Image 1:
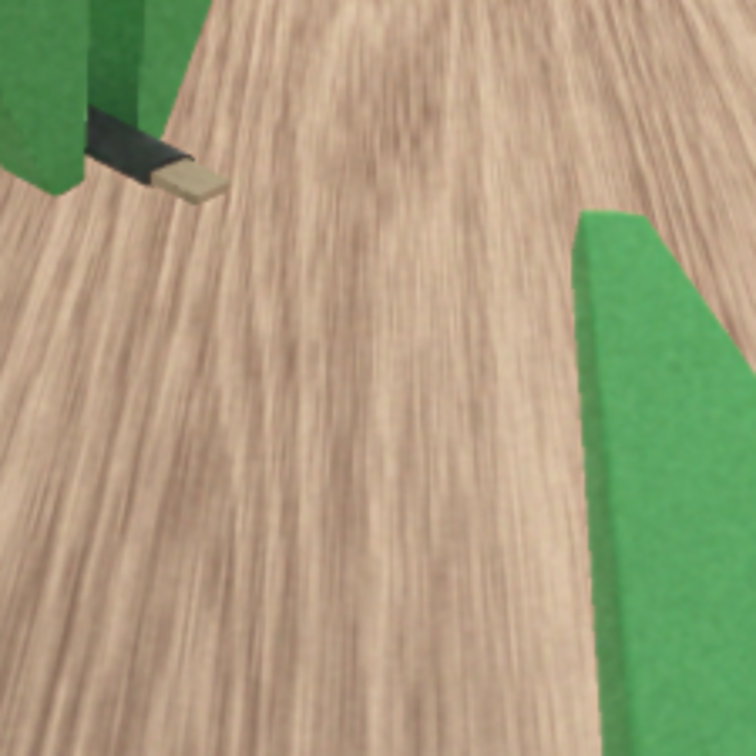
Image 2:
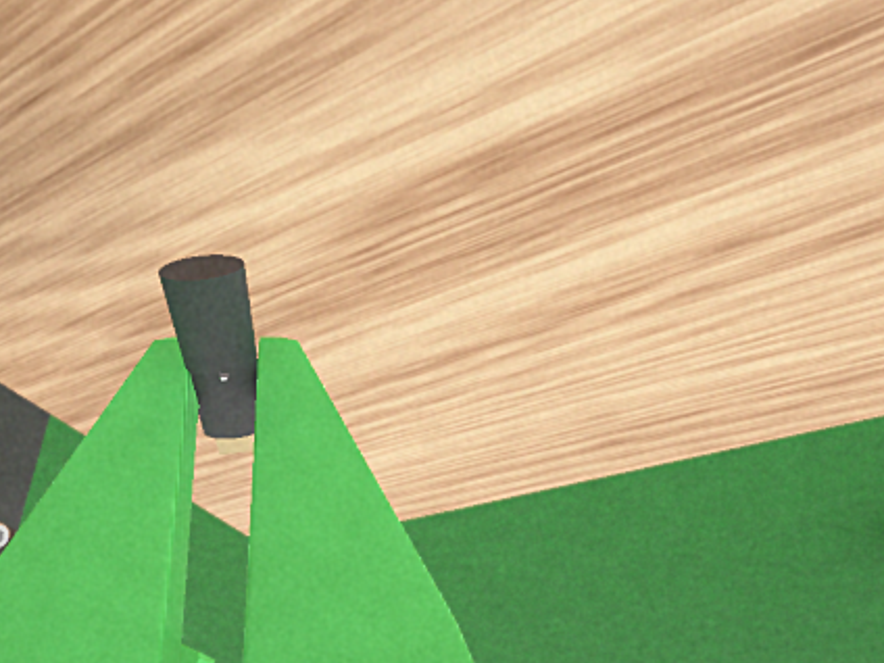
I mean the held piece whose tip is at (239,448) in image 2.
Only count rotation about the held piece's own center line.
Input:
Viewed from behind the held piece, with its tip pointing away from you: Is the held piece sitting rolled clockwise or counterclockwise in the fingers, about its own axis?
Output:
counterclockwise
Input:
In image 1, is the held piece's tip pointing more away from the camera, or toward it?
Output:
toward
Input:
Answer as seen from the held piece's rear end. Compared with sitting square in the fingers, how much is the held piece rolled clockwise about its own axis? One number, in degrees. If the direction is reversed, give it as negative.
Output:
-8.1
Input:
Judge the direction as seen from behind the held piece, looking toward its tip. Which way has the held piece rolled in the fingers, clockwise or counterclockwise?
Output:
counterclockwise
